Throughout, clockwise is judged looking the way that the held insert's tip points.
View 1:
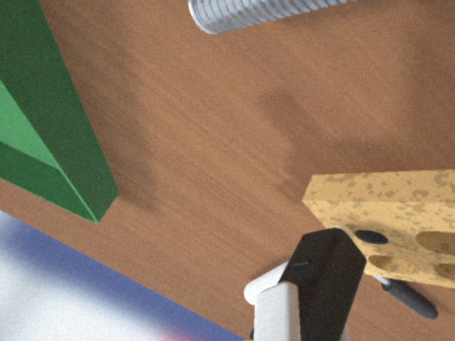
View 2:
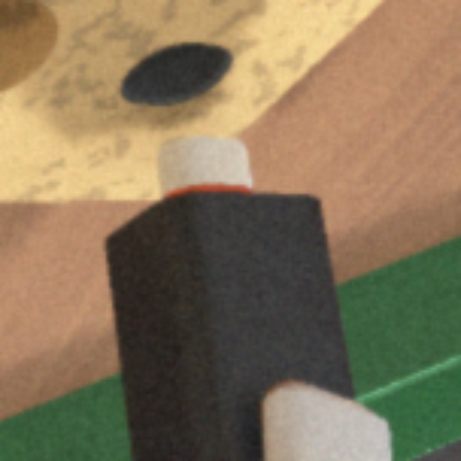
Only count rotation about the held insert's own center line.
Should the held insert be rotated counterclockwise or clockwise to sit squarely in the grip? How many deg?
Clockwise, 7 degrees
